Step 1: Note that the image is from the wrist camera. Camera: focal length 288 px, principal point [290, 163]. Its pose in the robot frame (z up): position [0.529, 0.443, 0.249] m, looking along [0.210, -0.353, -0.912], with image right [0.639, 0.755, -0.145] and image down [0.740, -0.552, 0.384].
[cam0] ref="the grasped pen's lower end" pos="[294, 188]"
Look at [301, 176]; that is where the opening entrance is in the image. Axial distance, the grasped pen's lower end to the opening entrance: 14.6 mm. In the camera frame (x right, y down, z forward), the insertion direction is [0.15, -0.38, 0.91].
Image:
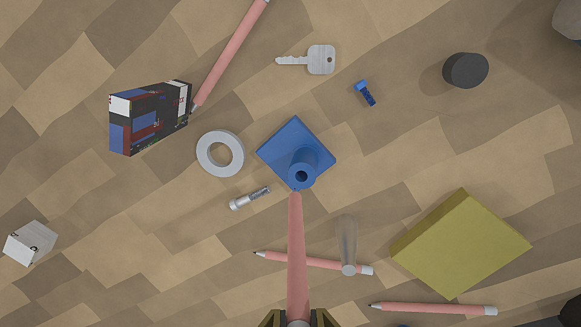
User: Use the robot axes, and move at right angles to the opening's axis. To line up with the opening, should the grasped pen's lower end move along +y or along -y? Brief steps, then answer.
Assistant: Move right ≈ 2.3 mm, along [0.80, 0.60, 0.00]
Move farther from the camera ≈ -4.0 mm, along [0.60, -0.80, 0.00]
y: 2.3 × 0.6 + -4.0 × -0.8 = 4.6 mm
Answer: +y

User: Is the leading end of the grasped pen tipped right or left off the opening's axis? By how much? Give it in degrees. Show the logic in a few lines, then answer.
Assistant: Leading end at [294, 188]
50 mm back along its center line: [295, 225]
If it were straight, that would be at [283, 228]
The difference has a component of 11.2 px right
At about 1.75 px/mm, that's 11.2 / 1.75 = 6.4 mm
Its back end leans asin(6.4 / 50) = 7° that way, so its leading end points left
Answer: Left, 7 deg

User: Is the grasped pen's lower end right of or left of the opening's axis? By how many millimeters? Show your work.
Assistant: Leading end at [294, 188], opening at [301, 176]
Gap along the axis ≈ 14.6 mm
Pushed straight in, it lands at [297, 180]
Its miss has a component of 3.0 px left
Scale that way ≈ 1.29 px/mm
Offset = 3.0 / 1.29 = 2.3 mm
Answer: Left, 2.3 mm

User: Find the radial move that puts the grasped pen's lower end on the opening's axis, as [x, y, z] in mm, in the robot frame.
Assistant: [-0.5, 4.6, 0.0]

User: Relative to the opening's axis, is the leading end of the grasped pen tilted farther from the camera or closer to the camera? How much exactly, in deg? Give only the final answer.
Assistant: Farther, 5 deg

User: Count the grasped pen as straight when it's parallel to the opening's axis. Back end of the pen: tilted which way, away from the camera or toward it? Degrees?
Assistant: Toward the camera, 5°

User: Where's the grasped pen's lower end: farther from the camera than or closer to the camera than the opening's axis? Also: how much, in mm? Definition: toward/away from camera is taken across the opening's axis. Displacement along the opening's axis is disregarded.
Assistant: Farther, 4.0 mm

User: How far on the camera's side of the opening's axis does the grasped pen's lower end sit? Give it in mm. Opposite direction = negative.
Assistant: -4.0

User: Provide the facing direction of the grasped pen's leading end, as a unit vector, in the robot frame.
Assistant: [-0.05, -0.14, -0.99]

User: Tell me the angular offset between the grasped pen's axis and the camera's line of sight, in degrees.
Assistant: 25 deg

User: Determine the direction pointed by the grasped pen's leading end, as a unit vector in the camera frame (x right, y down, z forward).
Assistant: [0.00, -0.34, 0.94]
